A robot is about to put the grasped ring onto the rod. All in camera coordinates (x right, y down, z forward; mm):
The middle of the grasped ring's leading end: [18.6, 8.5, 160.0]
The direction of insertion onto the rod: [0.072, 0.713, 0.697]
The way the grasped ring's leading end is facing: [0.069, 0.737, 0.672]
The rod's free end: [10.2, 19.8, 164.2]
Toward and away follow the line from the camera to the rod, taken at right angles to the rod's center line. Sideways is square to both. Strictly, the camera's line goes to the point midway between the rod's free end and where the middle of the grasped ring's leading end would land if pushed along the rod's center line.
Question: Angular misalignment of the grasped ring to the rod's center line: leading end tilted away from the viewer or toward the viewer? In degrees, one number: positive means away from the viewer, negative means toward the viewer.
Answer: -2
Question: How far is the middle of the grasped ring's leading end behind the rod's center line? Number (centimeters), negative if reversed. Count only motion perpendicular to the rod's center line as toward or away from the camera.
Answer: 0.54
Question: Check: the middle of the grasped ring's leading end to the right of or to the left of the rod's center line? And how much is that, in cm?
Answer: Right, 0.89 cm
